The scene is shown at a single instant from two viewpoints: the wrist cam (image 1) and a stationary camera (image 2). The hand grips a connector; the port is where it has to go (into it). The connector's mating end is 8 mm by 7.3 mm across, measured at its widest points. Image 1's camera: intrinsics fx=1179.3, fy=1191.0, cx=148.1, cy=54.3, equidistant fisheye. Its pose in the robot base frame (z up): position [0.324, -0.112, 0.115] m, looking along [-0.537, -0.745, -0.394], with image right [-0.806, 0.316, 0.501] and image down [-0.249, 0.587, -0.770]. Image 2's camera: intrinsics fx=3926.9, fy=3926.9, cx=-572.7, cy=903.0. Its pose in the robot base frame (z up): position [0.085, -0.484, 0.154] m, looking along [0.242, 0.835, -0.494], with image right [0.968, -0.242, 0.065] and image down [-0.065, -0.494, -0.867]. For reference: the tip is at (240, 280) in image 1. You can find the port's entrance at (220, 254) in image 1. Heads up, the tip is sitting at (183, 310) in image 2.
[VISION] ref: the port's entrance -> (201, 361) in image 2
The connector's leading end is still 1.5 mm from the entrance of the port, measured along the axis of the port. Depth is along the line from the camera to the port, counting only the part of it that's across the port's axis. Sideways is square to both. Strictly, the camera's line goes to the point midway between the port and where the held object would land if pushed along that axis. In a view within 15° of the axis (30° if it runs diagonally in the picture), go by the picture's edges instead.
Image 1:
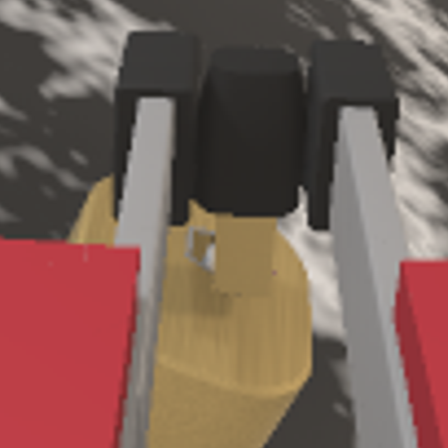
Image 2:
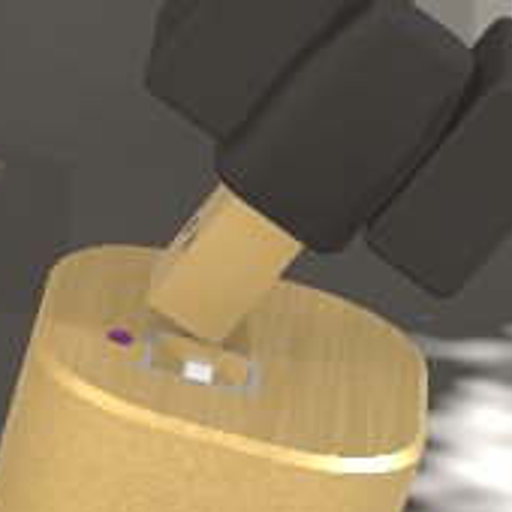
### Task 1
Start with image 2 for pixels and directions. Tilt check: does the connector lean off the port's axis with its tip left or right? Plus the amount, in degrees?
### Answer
21.6 degrees left
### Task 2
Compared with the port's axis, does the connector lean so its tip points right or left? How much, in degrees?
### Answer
21.6 degrees left
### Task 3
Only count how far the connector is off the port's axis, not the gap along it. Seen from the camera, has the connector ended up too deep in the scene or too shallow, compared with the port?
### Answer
Too deep
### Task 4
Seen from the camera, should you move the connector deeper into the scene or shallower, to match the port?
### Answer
Shallower
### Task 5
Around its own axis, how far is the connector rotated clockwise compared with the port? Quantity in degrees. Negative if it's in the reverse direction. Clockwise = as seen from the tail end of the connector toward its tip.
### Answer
-1.1
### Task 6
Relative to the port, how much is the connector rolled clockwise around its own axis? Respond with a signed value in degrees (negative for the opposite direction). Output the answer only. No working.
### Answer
-1.1
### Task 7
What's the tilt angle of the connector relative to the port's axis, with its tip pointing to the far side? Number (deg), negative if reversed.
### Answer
1.4
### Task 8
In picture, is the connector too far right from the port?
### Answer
No
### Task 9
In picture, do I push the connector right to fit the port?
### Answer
Yes
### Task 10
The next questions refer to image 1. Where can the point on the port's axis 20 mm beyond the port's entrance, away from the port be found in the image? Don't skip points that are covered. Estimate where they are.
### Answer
(286, 133)
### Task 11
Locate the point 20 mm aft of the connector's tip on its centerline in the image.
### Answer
(250, 139)
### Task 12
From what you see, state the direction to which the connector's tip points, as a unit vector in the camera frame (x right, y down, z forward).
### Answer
[-0.02, 0.93, 0.37]
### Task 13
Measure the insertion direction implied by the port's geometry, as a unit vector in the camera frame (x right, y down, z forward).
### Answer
[-0.39, 0.83, 0.41]
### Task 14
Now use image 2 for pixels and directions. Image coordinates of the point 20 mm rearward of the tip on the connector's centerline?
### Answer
(338, 125)
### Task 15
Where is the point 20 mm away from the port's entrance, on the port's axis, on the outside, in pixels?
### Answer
(275, 132)
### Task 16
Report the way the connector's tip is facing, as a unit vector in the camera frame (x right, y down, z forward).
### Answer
[-0.52, 0.66, 0.55]
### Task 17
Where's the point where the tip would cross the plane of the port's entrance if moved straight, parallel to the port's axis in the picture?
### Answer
(177, 327)
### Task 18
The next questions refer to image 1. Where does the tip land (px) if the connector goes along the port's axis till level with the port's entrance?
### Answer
(235, 289)
